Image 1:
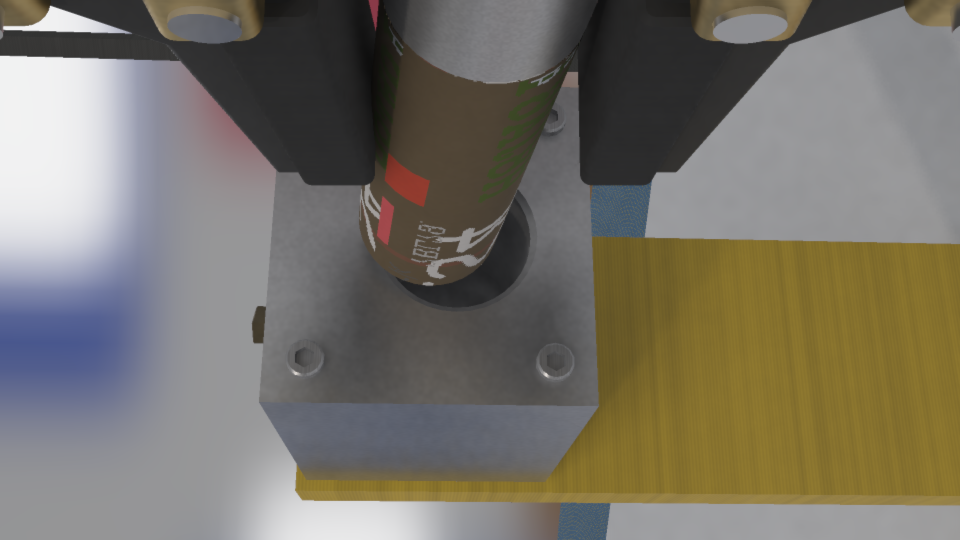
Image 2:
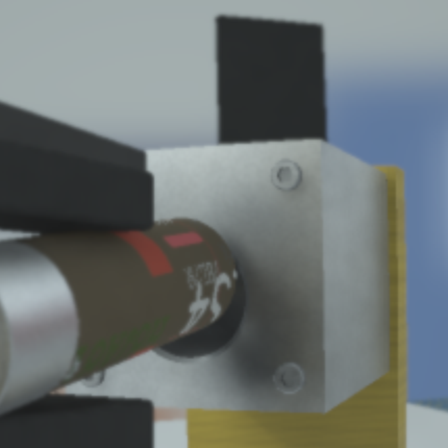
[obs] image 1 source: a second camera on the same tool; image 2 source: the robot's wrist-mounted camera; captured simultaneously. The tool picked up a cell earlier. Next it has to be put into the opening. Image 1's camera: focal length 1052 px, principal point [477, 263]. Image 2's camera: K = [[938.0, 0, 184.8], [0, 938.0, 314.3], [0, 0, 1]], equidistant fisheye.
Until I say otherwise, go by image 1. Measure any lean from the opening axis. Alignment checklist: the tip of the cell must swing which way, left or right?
right
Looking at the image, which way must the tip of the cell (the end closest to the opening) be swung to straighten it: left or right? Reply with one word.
right
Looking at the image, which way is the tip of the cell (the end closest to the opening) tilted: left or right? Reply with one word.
left
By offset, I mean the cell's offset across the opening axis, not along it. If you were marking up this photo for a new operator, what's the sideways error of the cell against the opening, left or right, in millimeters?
Left, 3.8 mm
